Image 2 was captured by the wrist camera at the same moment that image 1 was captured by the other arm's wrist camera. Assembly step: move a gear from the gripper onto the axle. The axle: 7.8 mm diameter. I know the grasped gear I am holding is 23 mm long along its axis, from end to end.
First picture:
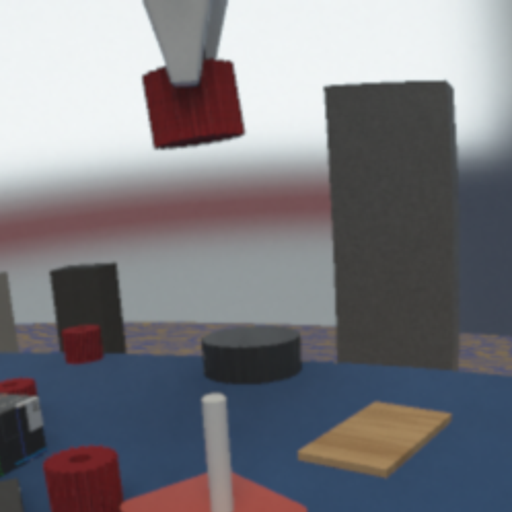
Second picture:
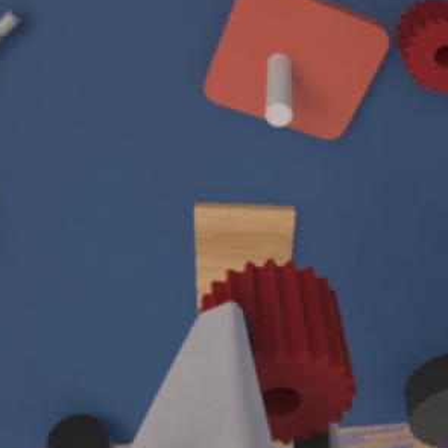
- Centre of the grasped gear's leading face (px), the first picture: [199, 141]
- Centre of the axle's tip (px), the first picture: [213, 396]
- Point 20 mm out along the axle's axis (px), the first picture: [208, 336]
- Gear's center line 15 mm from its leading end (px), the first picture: [191, 94]
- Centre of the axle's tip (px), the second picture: [279, 116]
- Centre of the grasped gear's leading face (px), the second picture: [268, 311]
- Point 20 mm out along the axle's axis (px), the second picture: [278, 150]
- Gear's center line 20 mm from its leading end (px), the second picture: [277, 389]
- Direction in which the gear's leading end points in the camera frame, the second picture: [-0.09, -0.76, 0.64]
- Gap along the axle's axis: 81.1 mm
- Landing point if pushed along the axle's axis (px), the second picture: [272, 119]
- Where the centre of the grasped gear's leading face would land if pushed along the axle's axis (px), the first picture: [220, 396]
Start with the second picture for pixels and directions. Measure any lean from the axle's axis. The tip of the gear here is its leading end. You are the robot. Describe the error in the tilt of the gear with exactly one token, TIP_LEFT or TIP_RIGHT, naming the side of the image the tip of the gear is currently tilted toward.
TIP_LEFT
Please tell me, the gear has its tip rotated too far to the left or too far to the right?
Too far to the left.
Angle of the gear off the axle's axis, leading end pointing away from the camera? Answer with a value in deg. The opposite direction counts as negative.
0.2
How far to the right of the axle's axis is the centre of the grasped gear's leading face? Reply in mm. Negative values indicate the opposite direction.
-1.9
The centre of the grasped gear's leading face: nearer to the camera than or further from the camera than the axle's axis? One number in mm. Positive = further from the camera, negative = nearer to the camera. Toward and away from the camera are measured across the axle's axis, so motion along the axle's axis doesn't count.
1.1
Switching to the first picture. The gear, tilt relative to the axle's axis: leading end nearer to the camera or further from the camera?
Nearer
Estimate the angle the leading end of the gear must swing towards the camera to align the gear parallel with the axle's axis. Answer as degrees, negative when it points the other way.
-2.9
